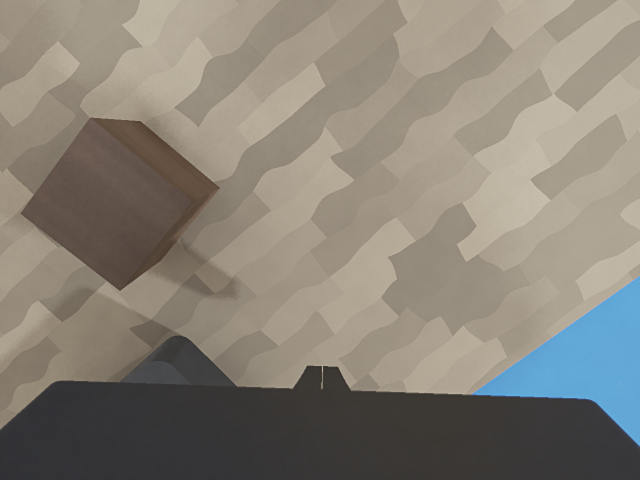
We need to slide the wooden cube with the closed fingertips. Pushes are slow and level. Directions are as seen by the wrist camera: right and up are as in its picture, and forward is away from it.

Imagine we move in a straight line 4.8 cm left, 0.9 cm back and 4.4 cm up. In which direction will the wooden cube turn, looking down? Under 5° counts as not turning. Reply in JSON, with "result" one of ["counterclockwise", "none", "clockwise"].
{"result": "none"}

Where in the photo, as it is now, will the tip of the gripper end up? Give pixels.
(149, 224)

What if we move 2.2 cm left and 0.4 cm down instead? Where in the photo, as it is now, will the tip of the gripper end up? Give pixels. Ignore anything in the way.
(248, 386)

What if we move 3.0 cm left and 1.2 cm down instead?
(222, 414)
